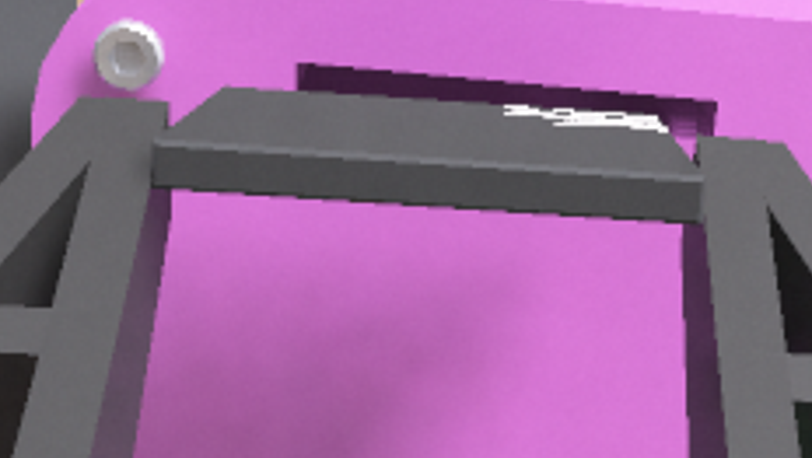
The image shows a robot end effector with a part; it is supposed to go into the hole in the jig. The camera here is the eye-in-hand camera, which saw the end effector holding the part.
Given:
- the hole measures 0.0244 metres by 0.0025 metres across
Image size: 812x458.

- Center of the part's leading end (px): [439, 119]
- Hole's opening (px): [506, 102]
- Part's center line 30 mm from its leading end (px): [429, 178]
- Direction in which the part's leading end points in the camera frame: [-0.01, -0.20, 0.98]

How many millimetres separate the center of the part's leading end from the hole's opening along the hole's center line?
Can't tell exactly from nearly end-on: probably 0 to 14 mm. A side view would settle it.
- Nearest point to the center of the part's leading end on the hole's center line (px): [505, 125]
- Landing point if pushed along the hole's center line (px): [441, 96]

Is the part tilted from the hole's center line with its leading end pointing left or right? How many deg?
Left, 1 degree

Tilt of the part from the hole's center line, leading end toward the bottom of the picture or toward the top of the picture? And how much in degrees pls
Down, 9 degrees

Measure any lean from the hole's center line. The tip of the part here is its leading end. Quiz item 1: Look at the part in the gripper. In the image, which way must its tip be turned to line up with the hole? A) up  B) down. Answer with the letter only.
A

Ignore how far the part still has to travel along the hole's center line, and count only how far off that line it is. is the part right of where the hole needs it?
no

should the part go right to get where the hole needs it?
yes

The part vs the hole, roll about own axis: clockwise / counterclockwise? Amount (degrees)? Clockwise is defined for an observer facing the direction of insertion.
Counterclockwise, 1 degree
